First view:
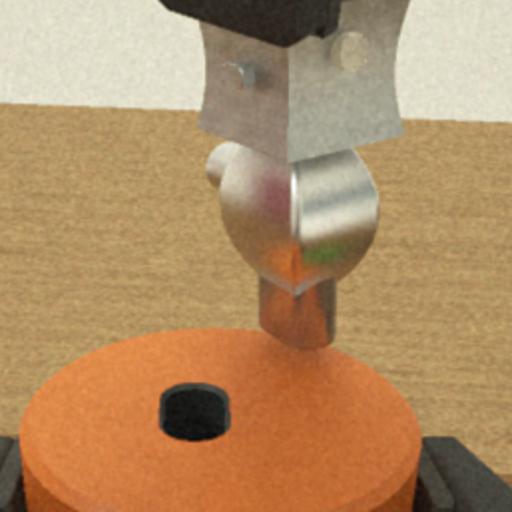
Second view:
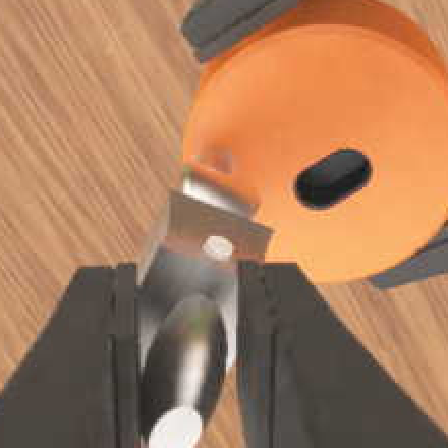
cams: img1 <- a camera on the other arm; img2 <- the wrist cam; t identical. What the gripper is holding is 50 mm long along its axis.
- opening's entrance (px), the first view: [194, 410]
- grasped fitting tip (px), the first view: [296, 331]
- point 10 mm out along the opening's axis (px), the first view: [194, 314]
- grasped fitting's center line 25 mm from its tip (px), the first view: [297, 84]
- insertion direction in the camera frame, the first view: [0.00, 0.84, 0.54]
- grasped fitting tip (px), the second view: [206, 174]
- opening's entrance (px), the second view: [332, 179]
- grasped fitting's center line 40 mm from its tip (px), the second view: [183, 366]
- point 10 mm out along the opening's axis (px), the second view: [333, 215]
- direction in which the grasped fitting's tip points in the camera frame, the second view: [0.08, -0.57, 0.82]
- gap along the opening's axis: 2.1 mm
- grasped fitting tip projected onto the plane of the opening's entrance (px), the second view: [208, 168]
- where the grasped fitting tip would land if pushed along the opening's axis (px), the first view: [295, 349]
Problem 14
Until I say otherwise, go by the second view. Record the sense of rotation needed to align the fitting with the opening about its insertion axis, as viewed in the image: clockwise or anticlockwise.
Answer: clockwise
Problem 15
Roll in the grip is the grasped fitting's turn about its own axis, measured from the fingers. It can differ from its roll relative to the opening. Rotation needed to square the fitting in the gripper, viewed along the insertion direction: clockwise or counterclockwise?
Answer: Counterclockwise
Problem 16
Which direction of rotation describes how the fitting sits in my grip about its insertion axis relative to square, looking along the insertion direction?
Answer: Clockwise
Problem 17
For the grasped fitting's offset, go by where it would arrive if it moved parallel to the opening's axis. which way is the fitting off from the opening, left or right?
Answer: left
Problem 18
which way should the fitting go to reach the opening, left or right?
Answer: right
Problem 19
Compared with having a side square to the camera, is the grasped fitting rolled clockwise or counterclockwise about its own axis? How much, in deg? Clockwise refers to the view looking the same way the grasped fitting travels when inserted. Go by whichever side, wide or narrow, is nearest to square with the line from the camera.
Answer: clockwise, 17 degrees
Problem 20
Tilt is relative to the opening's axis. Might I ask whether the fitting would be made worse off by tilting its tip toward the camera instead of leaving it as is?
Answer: Yes
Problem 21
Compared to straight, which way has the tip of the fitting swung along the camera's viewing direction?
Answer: Toward the camera
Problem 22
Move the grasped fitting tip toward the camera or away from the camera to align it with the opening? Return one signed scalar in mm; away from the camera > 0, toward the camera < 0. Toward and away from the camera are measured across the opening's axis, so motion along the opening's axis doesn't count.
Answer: 0.1
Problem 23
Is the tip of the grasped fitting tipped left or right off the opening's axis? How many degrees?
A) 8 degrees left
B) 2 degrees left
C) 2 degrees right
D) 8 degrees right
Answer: B
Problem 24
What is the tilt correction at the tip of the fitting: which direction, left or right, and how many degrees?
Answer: Right, 2°
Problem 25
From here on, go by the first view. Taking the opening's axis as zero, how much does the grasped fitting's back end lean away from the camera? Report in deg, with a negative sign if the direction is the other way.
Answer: -1
